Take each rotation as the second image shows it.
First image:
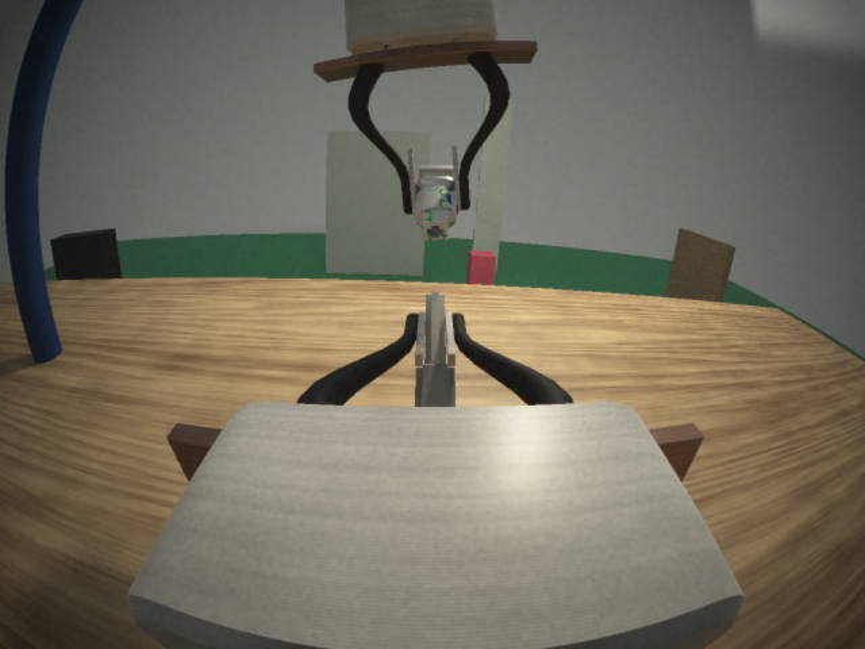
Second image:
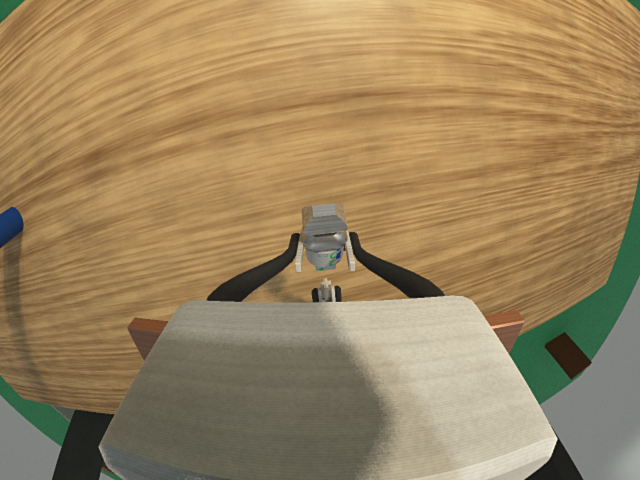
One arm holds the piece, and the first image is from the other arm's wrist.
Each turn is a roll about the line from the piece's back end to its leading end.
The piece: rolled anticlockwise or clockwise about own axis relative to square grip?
Anticlockwise
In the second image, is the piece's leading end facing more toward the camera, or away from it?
Away
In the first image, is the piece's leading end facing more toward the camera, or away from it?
Toward
